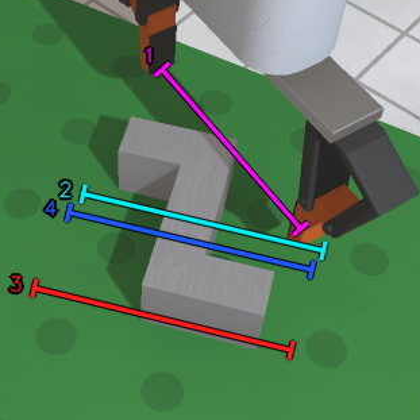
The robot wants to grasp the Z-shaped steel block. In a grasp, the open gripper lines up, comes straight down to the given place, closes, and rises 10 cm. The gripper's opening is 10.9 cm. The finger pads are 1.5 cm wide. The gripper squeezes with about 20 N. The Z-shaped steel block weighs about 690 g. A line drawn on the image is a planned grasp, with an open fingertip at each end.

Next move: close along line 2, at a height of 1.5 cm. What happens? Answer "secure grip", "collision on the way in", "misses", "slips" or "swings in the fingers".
secure grip
